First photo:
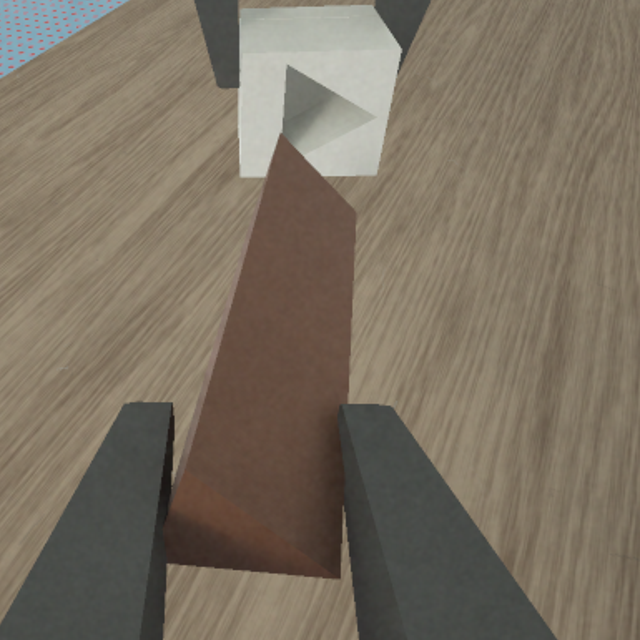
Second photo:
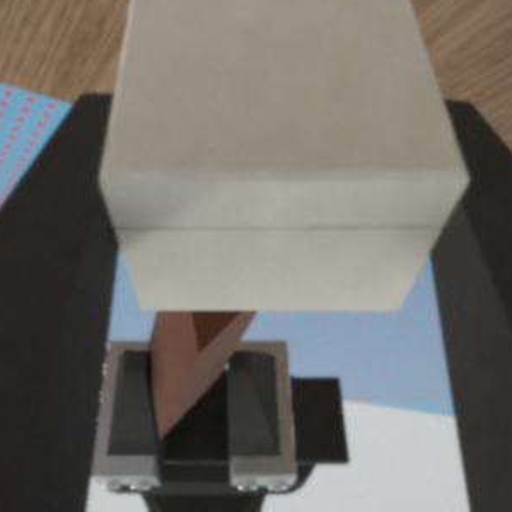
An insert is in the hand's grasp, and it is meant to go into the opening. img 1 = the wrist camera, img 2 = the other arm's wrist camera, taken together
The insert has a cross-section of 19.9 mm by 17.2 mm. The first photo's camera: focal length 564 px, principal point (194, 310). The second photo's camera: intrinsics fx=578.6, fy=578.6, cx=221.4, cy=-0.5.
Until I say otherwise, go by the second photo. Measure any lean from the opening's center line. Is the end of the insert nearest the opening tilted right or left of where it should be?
right
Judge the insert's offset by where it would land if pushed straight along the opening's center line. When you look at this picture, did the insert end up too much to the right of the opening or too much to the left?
left
